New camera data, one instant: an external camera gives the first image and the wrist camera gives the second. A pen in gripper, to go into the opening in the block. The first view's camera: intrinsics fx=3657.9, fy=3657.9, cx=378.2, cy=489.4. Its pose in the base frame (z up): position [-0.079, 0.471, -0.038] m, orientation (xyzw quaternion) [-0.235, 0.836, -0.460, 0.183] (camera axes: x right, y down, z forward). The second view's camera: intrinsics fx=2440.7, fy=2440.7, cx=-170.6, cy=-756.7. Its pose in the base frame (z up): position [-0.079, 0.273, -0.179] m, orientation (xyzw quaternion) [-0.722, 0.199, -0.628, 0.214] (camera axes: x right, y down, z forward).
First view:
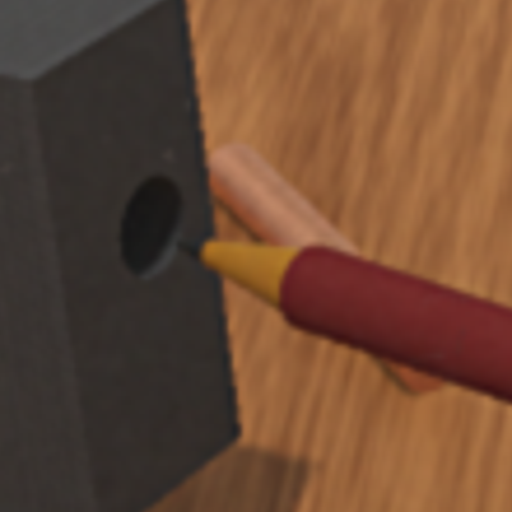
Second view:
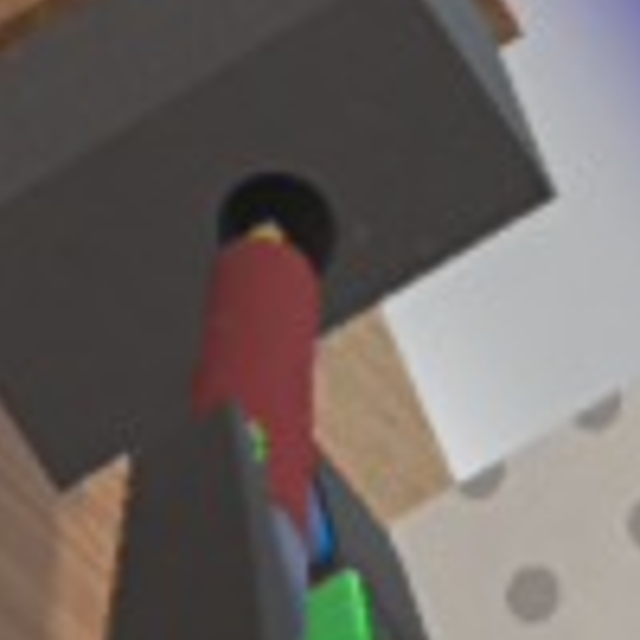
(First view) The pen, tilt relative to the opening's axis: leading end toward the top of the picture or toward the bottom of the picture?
up
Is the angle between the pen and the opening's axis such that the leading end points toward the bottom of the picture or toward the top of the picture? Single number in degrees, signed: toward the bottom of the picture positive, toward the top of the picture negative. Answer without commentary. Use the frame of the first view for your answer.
-4
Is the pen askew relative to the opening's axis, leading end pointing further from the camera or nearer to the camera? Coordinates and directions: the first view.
further
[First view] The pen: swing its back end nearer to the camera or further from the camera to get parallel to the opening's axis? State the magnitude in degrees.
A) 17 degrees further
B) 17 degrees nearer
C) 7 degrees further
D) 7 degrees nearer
C
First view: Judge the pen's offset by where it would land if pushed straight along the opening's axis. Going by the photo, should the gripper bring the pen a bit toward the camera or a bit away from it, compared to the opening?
A bit away from the camera, 3 mm.
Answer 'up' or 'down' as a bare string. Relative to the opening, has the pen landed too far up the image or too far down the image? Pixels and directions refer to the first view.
down
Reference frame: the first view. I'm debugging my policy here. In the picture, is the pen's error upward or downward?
Downward
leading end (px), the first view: (179, 242)
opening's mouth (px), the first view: (152, 226)
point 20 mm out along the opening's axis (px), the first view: (290, 259)
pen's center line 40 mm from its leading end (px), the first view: (435, 330)
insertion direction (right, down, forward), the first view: [-0.82, -0.22, 0.52]
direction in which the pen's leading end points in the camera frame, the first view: [-0.73, -0.28, 0.62]
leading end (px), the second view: (269, 226)
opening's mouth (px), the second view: (276, 231)
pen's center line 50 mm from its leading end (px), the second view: (250, 404)
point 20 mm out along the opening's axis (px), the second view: (287, 319)
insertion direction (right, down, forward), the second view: [0.13, -0.02, 0.99]
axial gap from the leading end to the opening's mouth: 7 mm
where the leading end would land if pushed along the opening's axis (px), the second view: (266, 199)
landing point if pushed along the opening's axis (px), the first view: (134, 231)
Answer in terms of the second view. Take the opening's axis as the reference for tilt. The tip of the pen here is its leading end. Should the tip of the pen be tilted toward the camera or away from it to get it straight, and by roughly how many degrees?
Toward the camera, 8°
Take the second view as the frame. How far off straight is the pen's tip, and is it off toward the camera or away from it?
8°, away from the camera
